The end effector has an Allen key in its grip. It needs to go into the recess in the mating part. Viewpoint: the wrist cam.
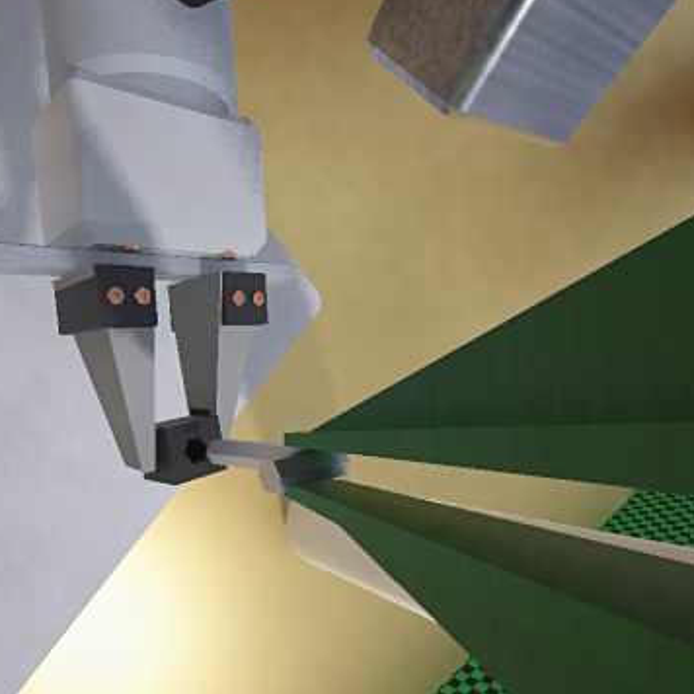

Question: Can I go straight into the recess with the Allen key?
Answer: Not yet. Roll the Allen key 5 degrees anticlockwise, as seen from its rear end. Then guide it straight in.
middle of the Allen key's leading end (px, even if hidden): [216, 451]
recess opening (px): [197, 449]
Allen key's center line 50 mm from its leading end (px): [332, 463]
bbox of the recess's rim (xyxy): [186, 437, 207, 461]
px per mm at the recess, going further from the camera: 2.7
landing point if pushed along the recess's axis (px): [197, 449]
